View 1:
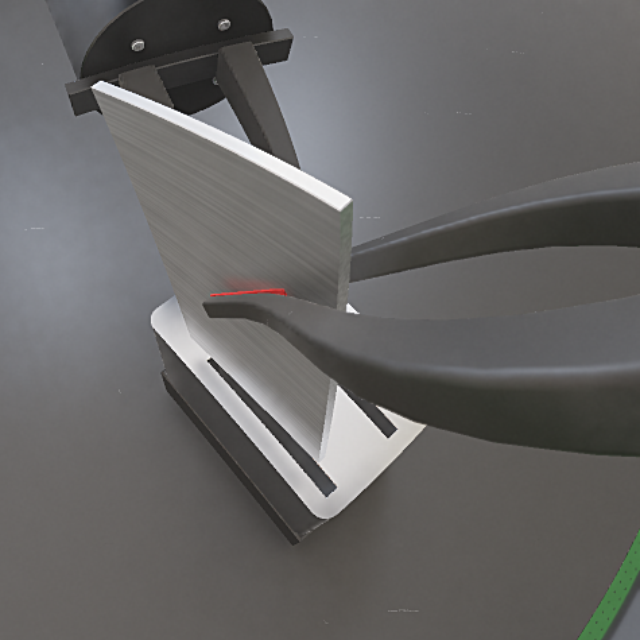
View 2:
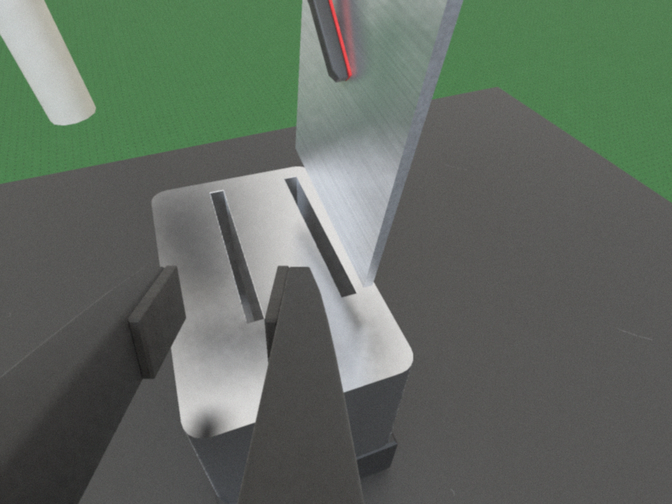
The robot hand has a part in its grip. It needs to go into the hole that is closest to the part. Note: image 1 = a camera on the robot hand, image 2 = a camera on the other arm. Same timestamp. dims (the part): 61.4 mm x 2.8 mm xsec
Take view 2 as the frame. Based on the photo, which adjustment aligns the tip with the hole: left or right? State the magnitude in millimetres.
4 mm left
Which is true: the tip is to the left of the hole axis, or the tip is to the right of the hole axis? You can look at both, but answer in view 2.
Right
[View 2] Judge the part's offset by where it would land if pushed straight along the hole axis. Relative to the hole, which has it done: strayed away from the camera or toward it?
toward
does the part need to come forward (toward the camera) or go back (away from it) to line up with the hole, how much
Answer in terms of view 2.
back, 7 mm
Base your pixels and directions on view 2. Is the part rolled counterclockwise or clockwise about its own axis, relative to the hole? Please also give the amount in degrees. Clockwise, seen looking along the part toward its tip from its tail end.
1° counterclockwise
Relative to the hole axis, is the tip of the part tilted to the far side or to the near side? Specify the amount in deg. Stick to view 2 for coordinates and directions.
7° to the far side
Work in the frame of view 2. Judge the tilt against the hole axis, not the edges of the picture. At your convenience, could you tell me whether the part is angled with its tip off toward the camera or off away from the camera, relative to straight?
Away
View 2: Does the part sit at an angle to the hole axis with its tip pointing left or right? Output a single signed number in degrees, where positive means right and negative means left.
-4
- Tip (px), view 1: [253, 392]
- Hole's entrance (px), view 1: [270, 421]
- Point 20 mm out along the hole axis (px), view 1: [275, 400]
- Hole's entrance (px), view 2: [316, 228]
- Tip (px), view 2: [329, 209]
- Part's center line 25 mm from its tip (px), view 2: [338, 147]
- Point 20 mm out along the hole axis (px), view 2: [316, 182]
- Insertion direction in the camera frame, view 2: [-0.03, 0.70, 0.71]
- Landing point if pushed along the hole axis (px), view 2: [328, 241]
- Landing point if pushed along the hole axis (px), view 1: [252, 408]
